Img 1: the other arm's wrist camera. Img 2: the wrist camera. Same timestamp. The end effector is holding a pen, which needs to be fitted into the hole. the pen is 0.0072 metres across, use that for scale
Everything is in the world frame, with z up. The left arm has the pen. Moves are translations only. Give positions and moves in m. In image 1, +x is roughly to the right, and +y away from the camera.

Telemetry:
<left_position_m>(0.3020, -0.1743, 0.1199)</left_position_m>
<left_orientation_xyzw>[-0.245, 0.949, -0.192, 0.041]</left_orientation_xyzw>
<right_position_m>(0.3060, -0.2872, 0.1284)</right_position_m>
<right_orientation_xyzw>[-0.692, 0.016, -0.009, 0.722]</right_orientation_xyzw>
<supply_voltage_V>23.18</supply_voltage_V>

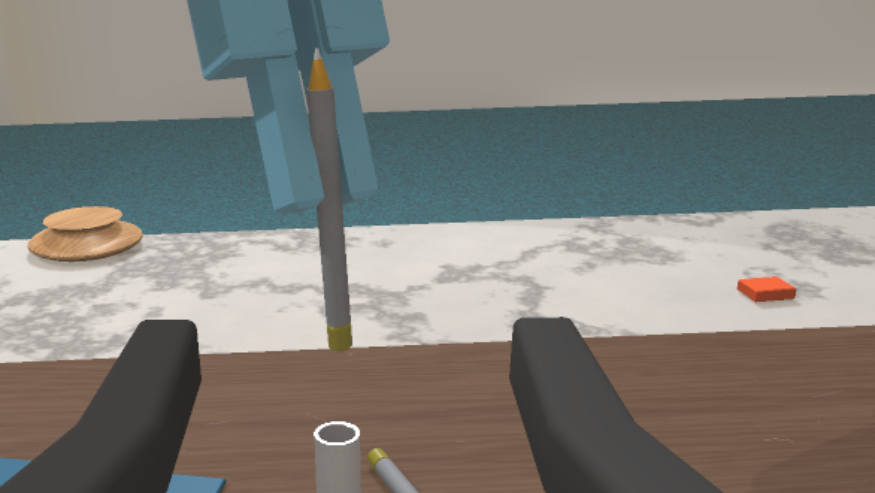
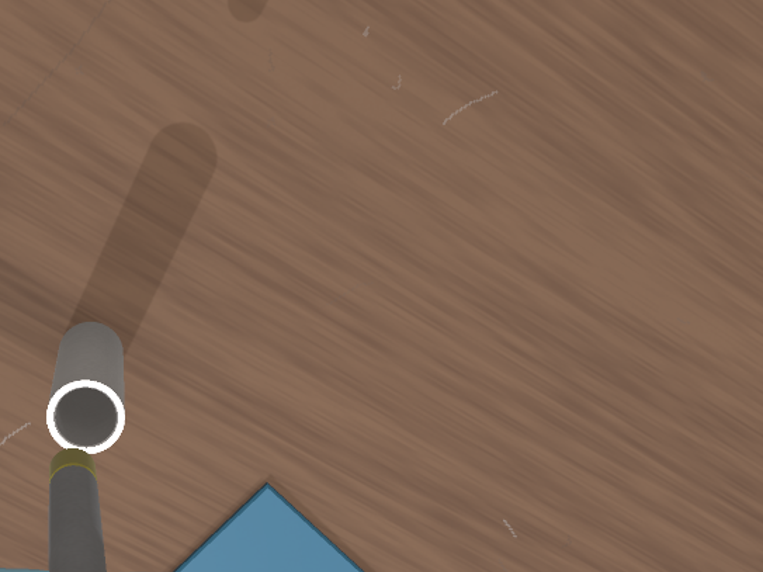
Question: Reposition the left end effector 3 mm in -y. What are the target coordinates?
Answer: (0.3020, -0.1773, 0.1199)

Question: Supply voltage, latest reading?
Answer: 23.18 V
